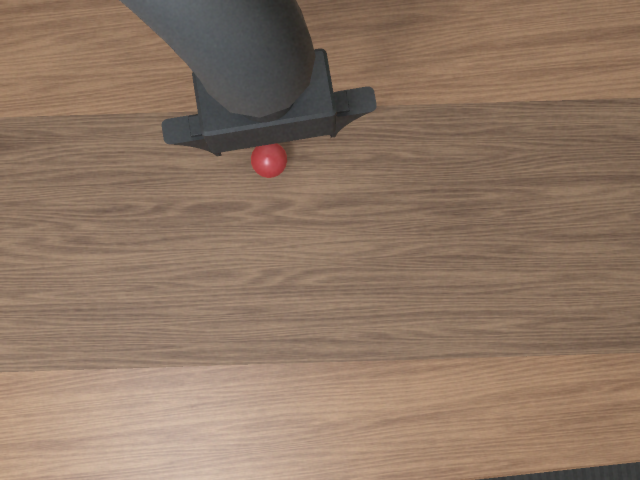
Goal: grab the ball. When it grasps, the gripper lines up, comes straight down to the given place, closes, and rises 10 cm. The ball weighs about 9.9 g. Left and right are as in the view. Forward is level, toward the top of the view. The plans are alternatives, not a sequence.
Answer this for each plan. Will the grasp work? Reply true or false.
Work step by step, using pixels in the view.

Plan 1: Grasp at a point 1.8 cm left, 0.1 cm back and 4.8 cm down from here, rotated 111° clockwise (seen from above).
Open fingertips: (246, 208) and (268, 108)
Their height above the table: 2.2 cm
Way in: clear.
The fingers overlap it by 0.8 cm from their tips.
They meet a corner or a slope.
That's too steep for friction to hold.
Answer: false

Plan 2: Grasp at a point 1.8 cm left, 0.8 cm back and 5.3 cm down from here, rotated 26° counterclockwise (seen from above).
Open fingertips: (214, 196) and (299, 137)
Their height above the table: 1.6 cm
Way in: clear.
The fingers overlap it by 1.5 cm from their tips.
Width at the pads: 3.0 cm
Once gripped, the pads press on it about 5° from head-on.
Weight: about 9.9 g
Center of mass: (269, 159), 0.1 cm horizontally from the middle of where it's gripped
The pads can hold that.
Answer: true

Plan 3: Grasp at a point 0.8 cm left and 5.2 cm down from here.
Open fingertips: (217, 166) and (320, 149)
Their height above the table: 1.7 cm
Way in: clear.
The fingers overlap it by 1.5 cm from their tips.
Width at the pads: 3.1 cm
Once gripped, the pads press on it about 10° from head-on.
Weight: about 9.9 g
Center of mass: (269, 159), 0.1 cm horizontally from the middle of where it's gripped
The pads can hold that.
Answer: true

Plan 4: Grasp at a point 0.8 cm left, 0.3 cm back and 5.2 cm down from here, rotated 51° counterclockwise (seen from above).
Open fingertips: (243, 205) and (294, 116)
Their height above the table: 1.7 cm
Way in: clear.
The fingers overlap it by 1.4 cm from their tips.
Width at the pads: 3.0 cm
Once gripped, the pads press on it about 10° from head-on.
Weight: about 9.9 g
Center of mass: (269, 159), 0.1 cm horizontally from the middle of where it's gripped
The pads can hold that.
Answer: true

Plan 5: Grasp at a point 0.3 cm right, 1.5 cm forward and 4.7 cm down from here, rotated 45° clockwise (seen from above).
Open fingertips: (239, 109) and (323, 169)
Their height above the table: 2.2 cm
Way in: clear.
Between the pads: nothing. They close 0.3 cm to the side of it.
Answer: false

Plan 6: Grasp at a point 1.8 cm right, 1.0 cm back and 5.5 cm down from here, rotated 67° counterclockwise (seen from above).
Open fingertips: (286, 218) and (312, 119)
Their height above the table: 1.4 cm
Way in: clear.
Between the pads: nothing. They close 0.9 cm to the side of it.
Answer: false

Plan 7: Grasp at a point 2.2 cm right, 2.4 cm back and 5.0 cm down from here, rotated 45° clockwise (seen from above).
Open fingertips: (261, 153) and (346, 213)
Their height above the table: 1.9 cm
Way in: a finger hits the ball at (261, 150).
Answer: false
